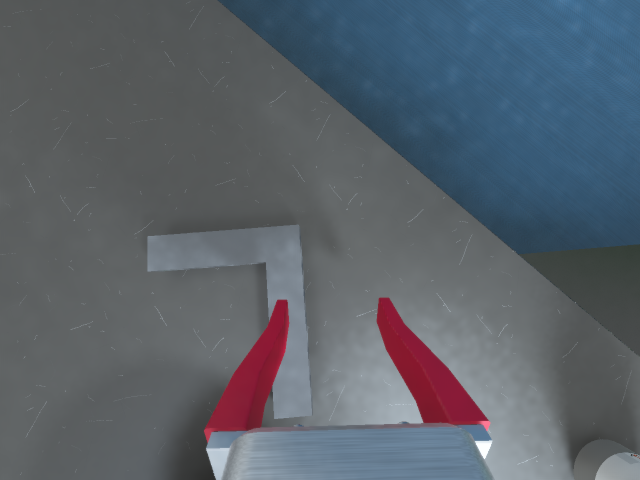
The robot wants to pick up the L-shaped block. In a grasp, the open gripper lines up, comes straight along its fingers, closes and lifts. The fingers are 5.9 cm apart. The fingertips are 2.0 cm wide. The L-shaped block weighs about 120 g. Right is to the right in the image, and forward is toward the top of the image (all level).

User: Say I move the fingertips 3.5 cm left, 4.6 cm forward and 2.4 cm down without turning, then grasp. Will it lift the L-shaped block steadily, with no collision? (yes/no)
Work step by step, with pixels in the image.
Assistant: Open fingertips: [247, 245] and [323, 244]
Their height above the table: 2.7 cm
Way in: clear.
Between the pads: nothing. They close 0.4 cm short of it.
Answer: no

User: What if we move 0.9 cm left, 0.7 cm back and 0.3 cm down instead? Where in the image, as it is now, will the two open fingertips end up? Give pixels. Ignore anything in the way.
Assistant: [275, 322] and [363, 320]

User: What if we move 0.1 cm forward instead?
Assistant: [288, 310] and [377, 308]
